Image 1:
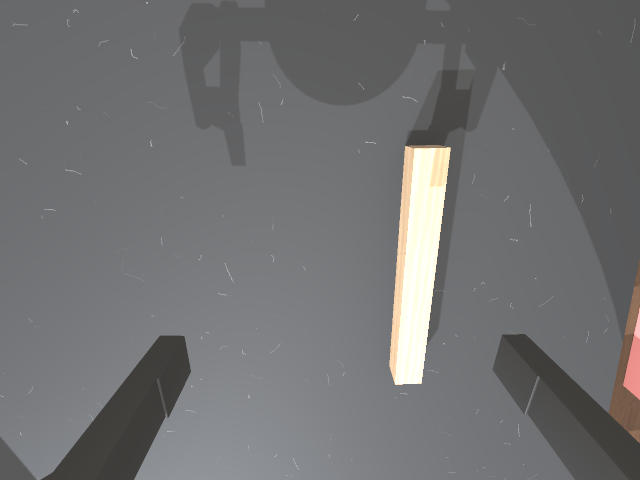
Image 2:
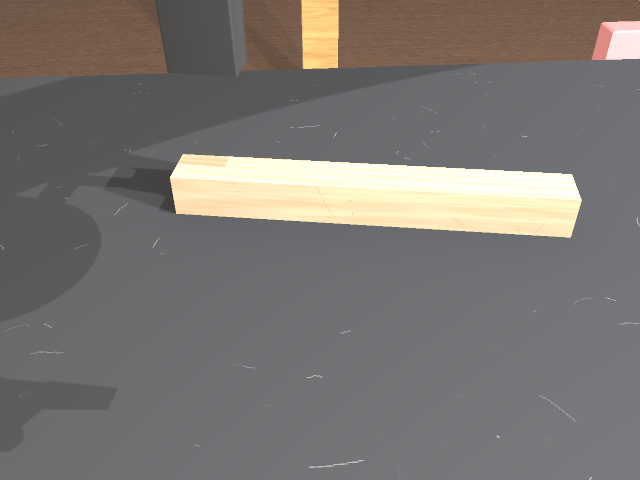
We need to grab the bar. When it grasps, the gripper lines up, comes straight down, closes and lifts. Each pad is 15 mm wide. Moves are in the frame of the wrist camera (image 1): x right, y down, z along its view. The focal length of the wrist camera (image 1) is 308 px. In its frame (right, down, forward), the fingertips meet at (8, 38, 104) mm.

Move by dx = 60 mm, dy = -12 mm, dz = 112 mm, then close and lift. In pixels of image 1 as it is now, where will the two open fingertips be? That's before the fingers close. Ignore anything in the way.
(342, 277) and (489, 277)

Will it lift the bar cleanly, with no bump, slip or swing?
Yes
